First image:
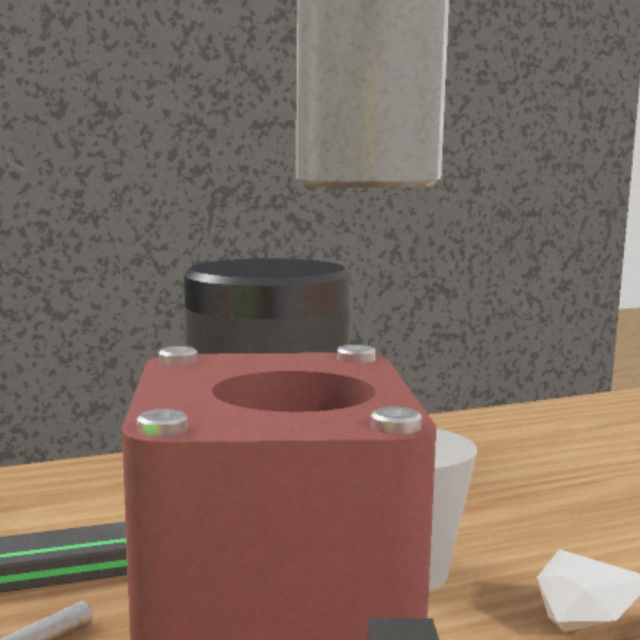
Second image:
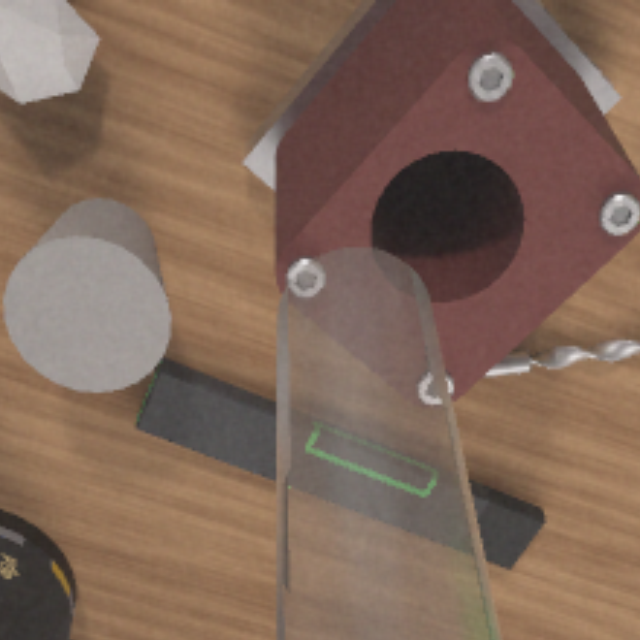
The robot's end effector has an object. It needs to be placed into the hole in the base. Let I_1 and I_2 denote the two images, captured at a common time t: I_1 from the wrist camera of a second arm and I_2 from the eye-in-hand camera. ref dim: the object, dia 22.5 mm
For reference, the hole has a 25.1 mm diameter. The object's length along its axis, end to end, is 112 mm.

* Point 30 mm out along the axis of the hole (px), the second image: (469, 315)
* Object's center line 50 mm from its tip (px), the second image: (375, 524)
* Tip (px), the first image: (367, 184)
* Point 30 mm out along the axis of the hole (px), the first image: (295, 189)
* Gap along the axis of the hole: 30 mm
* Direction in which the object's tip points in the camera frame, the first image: [0.01, 0.97, 0.25]
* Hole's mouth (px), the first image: (293, 389)
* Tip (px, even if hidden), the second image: (354, 320)
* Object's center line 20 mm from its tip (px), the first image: (371, 49)
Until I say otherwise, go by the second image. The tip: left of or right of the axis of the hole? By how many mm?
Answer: Left, 16 mm
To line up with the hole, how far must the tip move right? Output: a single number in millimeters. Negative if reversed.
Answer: 16
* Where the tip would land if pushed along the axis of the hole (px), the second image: (344, 233)
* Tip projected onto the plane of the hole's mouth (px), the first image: (362, 371)
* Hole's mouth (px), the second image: (447, 230)
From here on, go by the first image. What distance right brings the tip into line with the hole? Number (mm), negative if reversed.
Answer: -11
